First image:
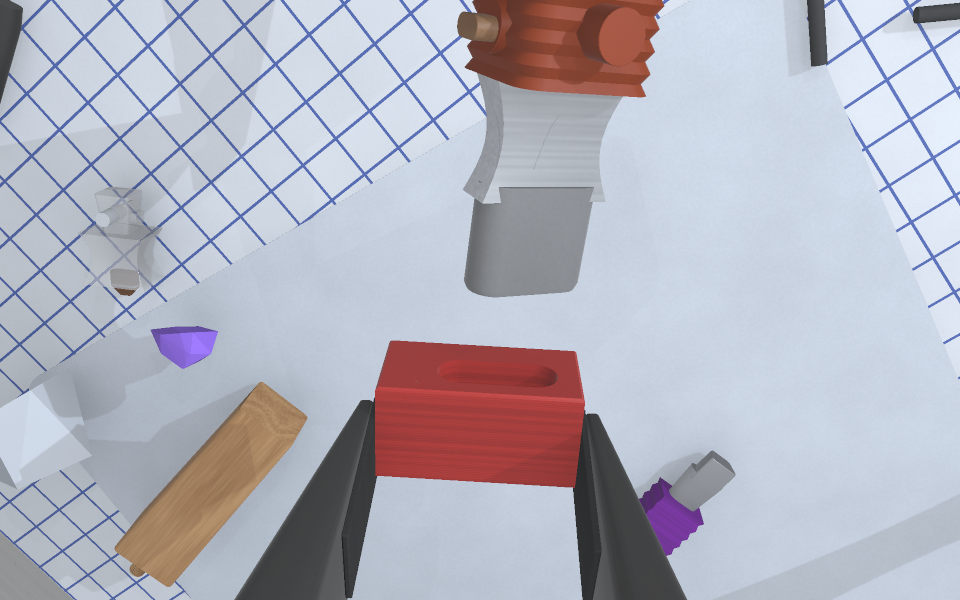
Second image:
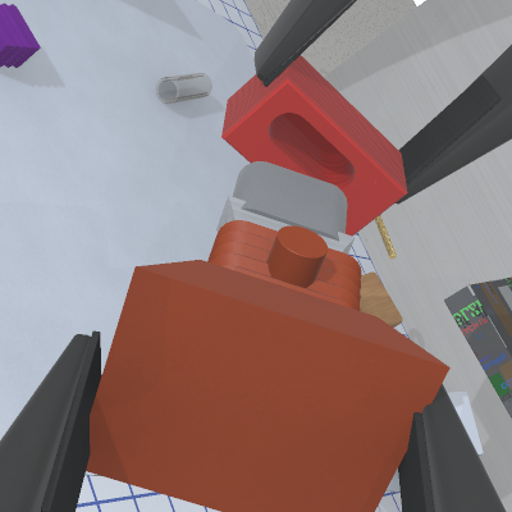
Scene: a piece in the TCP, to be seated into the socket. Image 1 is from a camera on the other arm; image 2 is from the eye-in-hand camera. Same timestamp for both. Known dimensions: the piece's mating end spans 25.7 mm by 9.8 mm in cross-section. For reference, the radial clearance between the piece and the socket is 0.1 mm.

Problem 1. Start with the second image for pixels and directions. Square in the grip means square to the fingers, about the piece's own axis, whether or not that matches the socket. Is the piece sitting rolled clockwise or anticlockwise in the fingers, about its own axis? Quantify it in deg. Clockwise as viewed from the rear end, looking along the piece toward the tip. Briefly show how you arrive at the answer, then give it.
Across its tip, its midline runs from [242, 173] to [343, 206]
Square in the fingers, that would run from [240, 184] to [345, 195]
So it's rolled about 14° clockwise
=> 14° clockwise
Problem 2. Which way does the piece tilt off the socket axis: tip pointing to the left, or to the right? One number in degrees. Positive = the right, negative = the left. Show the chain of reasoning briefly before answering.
Tip at [293, 190]
50 mm back along its center line: [270, 317]
If it were straight, that would be at [288, 327]
The difference has a component of 18.0 px to the left
At about 5.42 px/mm, that's 18.0 / 5.42 = 3.3 mm
Its rear end leans asin(3.3 / 50) = 4° that way, so its tip points to the right
=> 4
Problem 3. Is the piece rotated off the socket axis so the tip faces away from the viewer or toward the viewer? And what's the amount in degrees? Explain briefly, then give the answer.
If it were straight, the piece would be seen about 30° from end-on
It's seen about 28° from end-on
Its rear end leans 30 - 28 = 2° toward the viewer, so its tip points away from the viewer
=> 2° away
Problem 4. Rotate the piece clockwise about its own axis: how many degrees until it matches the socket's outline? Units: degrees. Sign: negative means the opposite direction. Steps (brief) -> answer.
Across its tip, its midline runs from [242, 173] to [343, 206]
Matched to the socket, that would run from [255, 154] to [329, 224]
So it's rolled about 28° anticlockwise
=> 28
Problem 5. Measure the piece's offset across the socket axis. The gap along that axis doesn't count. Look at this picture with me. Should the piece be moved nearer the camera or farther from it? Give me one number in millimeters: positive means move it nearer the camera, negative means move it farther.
-0.8 mm
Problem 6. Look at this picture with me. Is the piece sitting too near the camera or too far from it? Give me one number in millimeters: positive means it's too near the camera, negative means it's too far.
+0.8 mm
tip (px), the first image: [521, 286]
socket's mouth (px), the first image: [497, 373]
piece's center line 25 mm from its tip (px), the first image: [539, 168]
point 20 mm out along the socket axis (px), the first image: [503, 287]
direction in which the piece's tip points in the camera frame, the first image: [-0.13, 0.91, 0.38]
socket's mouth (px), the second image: [312, 152]
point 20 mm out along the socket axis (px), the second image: [312, 194]
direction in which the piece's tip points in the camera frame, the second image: [0.07, -0.48, 0.87]
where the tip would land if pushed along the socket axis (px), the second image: [294, 149]
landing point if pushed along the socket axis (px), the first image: [514, 368]
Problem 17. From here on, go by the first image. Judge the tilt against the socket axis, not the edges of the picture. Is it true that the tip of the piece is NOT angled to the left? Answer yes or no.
no
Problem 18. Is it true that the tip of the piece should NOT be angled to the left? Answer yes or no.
yes
